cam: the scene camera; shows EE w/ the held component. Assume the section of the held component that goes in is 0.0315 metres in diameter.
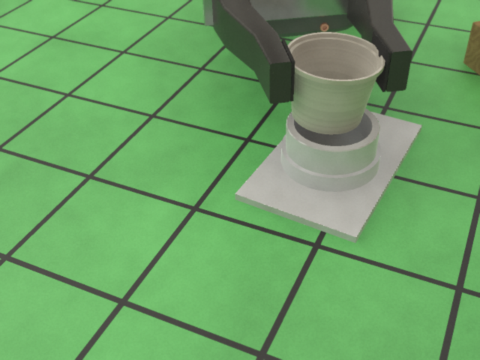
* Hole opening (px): [332, 123]
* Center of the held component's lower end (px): [326, 113]
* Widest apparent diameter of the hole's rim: 78 px
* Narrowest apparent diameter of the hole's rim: 43 px
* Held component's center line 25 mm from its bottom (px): [333, 65]
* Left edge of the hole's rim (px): [294, 120]
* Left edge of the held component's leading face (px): [292, 110]
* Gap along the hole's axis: 1.2 mm
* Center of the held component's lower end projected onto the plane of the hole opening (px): [326, 116]
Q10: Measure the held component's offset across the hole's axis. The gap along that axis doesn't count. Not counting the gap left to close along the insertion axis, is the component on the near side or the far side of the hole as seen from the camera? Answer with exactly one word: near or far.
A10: far
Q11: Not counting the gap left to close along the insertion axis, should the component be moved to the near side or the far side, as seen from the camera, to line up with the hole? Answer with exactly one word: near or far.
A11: near
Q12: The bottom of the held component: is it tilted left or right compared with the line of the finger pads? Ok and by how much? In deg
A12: Left, 3 degrees
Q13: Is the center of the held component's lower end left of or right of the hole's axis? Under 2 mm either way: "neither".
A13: Left
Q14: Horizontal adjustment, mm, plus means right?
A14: 3.2 mm
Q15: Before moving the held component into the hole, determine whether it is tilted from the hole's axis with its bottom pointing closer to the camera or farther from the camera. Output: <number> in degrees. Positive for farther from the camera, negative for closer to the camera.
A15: 1
